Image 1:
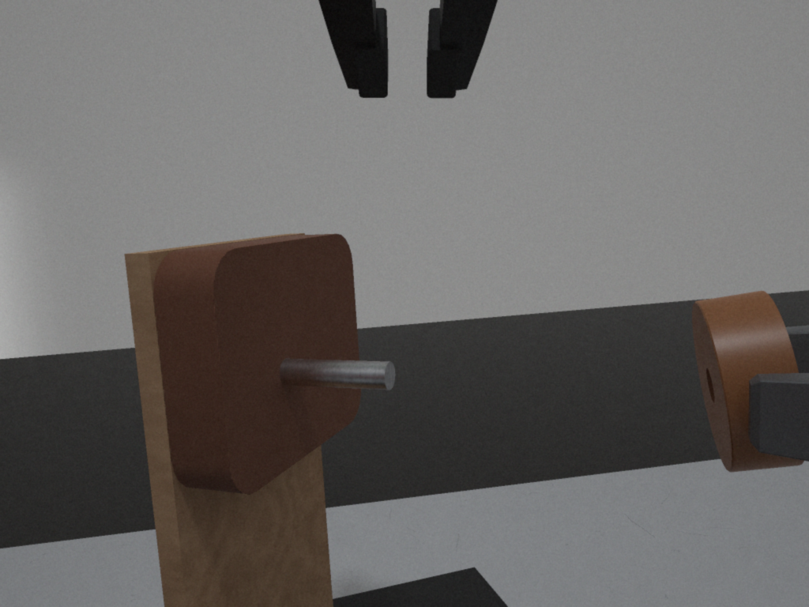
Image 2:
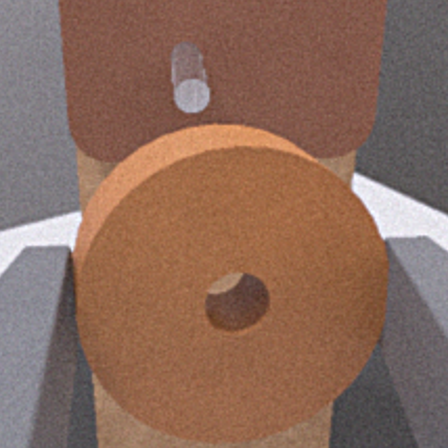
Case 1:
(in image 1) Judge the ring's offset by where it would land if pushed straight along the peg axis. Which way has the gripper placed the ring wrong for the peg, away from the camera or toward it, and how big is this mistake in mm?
Toward the camera, 1 mm.
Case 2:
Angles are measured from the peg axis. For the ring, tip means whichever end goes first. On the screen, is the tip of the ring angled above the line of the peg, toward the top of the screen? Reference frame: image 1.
No
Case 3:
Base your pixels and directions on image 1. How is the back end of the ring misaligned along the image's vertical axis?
Tilted up
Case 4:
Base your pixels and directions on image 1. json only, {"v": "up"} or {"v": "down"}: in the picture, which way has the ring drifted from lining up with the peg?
{"v": "up"}
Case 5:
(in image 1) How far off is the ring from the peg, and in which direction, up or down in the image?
1 mm up
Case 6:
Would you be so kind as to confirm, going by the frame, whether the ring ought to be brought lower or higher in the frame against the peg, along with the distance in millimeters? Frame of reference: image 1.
Lower, 1 mm
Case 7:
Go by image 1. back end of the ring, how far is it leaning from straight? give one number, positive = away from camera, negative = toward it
+4°
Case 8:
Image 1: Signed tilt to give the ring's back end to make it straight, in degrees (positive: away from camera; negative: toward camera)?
-4°
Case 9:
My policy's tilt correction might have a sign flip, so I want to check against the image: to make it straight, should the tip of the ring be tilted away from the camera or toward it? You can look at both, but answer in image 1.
The tip should be tilted away from the camera.
